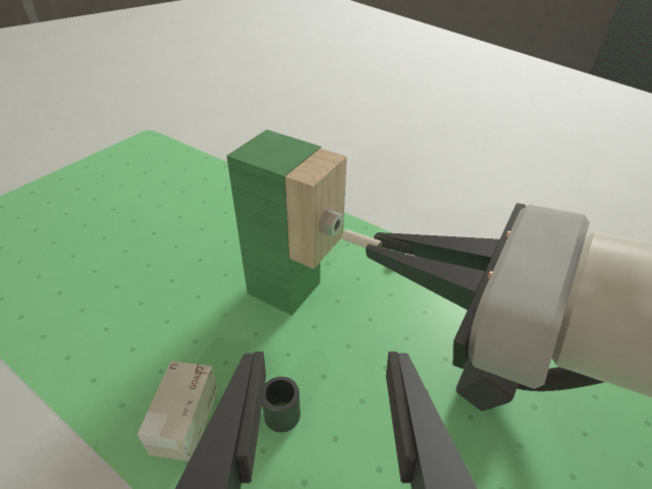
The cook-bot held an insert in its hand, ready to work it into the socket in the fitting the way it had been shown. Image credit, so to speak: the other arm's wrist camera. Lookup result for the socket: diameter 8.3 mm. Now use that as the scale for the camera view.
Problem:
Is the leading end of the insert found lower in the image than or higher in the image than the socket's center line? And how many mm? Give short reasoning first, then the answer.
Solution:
Tip at [345, 234], socket at [337, 225]
Gap along the axis ≈ 7.5 mm
Pushed straight in, it lands at [335, 231]
Its miss has a component of 6.1 px toward the bottom of the picture
Scale that way ≈ 1.47 px/mm
Offset = 6.1 / 1.47 = 4.1 mm
So: Lower, 4.1 mm
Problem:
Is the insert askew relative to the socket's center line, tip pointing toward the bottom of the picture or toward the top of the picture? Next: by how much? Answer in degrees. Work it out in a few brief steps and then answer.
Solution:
Tip at [345, 234]
20 mm back along its center line: [371, 244]
If it were straight, that would be at [371, 245]
The difference has a component of 1.0 px toward the top of the picture
At about 1.52 px/mm, that's 1.0 / 1.52 = 0.7 mm
Its back end leans asin(0.7 / 20) = 2° that way, so its tip points toward the bottom of the picture
So: Down, 2 degrees
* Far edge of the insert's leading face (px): [347, 235]
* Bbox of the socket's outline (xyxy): [334, 219, 340, 231]
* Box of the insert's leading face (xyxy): [342, 229, 348, 240]
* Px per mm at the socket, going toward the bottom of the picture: 1.5
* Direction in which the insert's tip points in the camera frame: [-0.83, -0.31, 0.46]
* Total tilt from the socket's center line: 5 degrees
